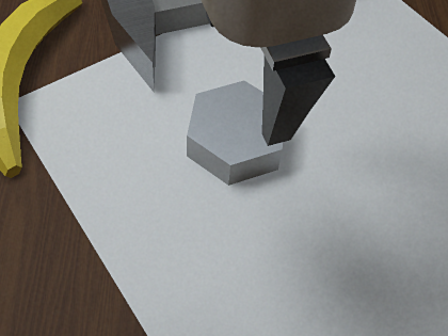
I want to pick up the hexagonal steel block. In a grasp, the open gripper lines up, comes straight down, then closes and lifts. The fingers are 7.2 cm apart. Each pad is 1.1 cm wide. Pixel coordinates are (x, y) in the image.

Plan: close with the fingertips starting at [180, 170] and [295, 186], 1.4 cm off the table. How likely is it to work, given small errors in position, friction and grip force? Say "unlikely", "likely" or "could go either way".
unlikely
